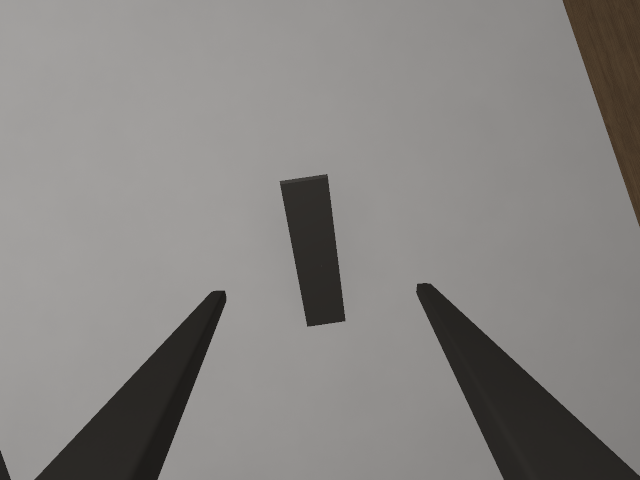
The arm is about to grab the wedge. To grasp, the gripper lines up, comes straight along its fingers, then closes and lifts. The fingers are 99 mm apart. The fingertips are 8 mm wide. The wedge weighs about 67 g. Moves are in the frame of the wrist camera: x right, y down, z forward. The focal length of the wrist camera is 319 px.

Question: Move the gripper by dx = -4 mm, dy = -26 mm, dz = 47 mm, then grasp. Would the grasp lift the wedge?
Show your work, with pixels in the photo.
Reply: Open fingertips: (241, 243) and (389, 238)
Their height above the table: 23 mm
Way in: clear.
The fingers overlap it by 9 mm from their tips.
Width at the pads: 28 mm
Once gripped, the pads press on it about 5° from head-on.
Weight: about 67 g
Center of mass: (313, 236)
The pads can hold that.
Answer: Yes
